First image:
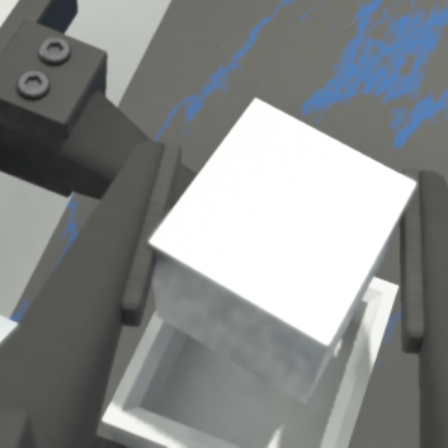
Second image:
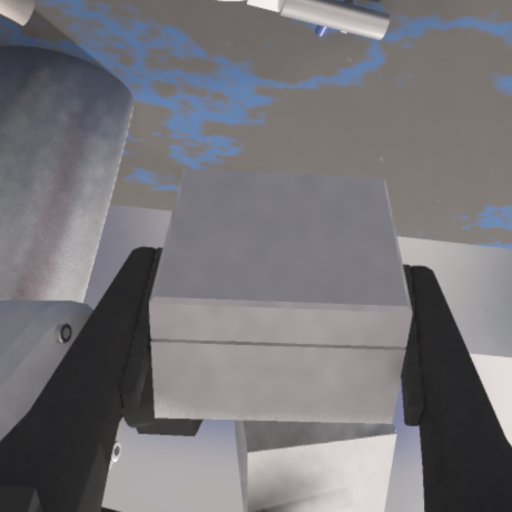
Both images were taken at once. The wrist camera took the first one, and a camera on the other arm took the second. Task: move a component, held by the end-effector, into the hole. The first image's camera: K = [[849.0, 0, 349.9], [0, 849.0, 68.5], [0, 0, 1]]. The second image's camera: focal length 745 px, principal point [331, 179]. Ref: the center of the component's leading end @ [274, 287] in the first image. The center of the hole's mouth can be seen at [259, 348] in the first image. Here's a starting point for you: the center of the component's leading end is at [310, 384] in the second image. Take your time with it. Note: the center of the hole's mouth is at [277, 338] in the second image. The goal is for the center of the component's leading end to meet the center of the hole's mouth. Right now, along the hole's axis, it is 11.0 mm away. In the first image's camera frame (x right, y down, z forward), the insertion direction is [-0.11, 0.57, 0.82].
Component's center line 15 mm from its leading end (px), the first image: [281, 250]
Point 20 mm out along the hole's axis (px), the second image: [272, 415]
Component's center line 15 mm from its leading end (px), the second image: [307, 437]
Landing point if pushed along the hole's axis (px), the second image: [314, 341]
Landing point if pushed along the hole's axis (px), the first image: [271, 310]
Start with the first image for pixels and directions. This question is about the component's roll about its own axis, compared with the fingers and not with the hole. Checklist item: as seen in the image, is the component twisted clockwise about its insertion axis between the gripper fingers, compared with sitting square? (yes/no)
Yes
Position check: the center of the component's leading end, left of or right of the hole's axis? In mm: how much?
1.5 mm right
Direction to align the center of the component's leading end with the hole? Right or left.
Left
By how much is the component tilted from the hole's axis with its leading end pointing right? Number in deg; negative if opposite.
-2
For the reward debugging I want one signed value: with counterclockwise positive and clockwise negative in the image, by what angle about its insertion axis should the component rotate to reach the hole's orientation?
9°
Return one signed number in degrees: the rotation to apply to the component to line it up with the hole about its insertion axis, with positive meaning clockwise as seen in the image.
-9
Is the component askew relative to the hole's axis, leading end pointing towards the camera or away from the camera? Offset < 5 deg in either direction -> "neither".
neither
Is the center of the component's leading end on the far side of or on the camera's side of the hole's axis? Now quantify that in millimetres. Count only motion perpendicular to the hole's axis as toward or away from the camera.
6.6 mm to the far side
